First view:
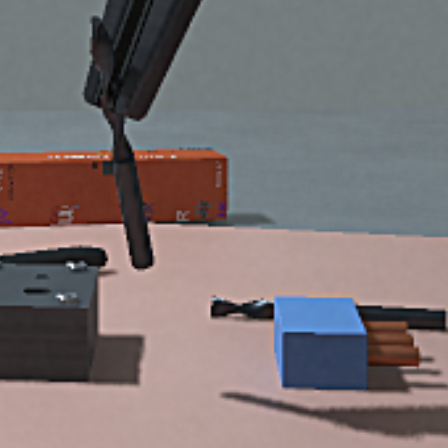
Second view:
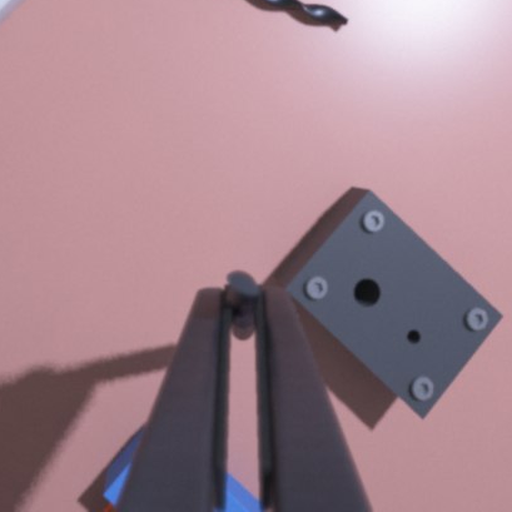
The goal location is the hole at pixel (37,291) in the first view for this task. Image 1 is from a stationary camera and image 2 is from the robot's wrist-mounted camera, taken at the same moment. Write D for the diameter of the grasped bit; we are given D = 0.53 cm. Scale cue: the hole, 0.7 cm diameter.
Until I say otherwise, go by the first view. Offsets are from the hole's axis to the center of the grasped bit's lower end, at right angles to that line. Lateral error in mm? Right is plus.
24.7 mm

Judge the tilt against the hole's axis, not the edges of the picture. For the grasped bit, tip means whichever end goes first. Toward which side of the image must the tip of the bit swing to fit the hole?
Left

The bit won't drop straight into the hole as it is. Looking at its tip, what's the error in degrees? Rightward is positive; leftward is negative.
+10.8°

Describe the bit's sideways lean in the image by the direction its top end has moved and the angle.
Left, 10.8°

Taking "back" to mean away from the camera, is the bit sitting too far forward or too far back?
too far forward

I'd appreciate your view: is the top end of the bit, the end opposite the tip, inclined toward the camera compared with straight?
Yes

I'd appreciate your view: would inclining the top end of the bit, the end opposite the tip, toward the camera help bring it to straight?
No
